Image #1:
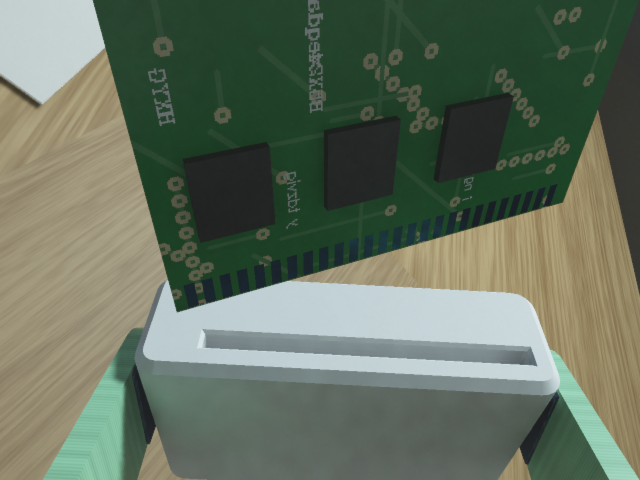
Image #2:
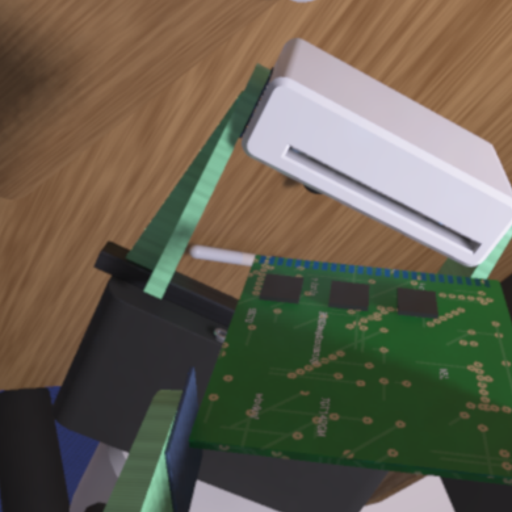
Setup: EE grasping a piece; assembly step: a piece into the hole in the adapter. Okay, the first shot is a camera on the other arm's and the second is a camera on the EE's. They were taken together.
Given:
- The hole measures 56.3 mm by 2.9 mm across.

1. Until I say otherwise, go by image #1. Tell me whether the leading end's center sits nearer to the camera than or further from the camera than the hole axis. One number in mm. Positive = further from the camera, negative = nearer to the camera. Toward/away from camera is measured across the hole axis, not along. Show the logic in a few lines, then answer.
Image #1: leading end at (389, 248), hole at (366, 347)
Image #2: leading end at (375, 269), hole at (384, 201)
Let g be the gap along the axis, d the offset away from image #1's camera, and s the offset to the right in image #1
s ≈ 0.5 mm
In image #1 it looks 12.9 mm out along the axis: 0.6 g + 0.8 d = 12.9
In image #2 it looks 15.2 mm out along the axis: 0.44 g - 0.63 d + 0.64 s = 15.2
Solving: g = 27.4 mm, d = -4.5 mm
So: -4.5
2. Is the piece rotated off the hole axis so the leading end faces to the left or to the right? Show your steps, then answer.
Leading end at (389, 248)
20 mm back along its center line: (405, 103)
If it were straight, that would be at (416, 106)
The difference has a component of 11.3 px to the left
At about 9.77 px/mm, that's 11.3 / 9.77 = 1.2 mm
Its back end leans asin(1.2 / 20) = 3° that way, so its leading end points to the right
So: Right
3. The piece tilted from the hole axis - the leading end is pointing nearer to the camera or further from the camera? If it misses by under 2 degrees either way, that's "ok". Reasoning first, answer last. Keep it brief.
Leading end at (389, 248)
20 mm back along its center line: (405, 103)
If it were straight, that would be at (416, 106)
The difference has a component of 1.9 px further from the camera
At about 4.47 px/mm, that's 1.9 / 4.47 = 0.4 mm
Its back end leans asin(0.4 / 20) = 1° that way, so its leading end points nearer to the camera
So: ok
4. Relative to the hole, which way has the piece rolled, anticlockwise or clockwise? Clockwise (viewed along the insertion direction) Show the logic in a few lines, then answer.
Across its leading end, its midline runs from (182, 307) to (554, 201)
Matched to the hole, that would run from (183, 245) to (599, 251)
So it's rolled about 24° anticlockwise
So: Anticlockwise
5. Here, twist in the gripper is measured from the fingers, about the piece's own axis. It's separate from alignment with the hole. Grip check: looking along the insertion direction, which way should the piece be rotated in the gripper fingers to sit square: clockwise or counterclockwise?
Counterclockwise
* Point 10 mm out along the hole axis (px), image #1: (374, 309)
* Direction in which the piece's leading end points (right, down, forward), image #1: [0.01, 0.76, 0.65]
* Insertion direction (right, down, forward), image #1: [-0.04, 0.74, 0.68]
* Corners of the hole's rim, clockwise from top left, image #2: (289, 146), (479, 244), (472, 252), (284, 156)
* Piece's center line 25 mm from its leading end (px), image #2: (374, 331)
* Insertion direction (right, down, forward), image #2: [0.05, -0.52, 0.85]
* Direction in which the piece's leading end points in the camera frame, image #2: [0.09, -0.48, 0.87]
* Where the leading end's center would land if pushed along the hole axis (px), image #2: (374, 214)
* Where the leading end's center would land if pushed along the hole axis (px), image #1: (365, 370)
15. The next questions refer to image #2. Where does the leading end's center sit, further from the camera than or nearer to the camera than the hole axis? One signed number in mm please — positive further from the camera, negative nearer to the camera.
3.6
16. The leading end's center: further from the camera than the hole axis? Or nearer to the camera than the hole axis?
Further
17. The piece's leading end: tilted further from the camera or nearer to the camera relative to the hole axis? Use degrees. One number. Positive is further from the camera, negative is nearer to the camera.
3
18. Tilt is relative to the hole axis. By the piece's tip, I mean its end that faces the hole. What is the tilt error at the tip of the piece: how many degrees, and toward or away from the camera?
3° away from the camera
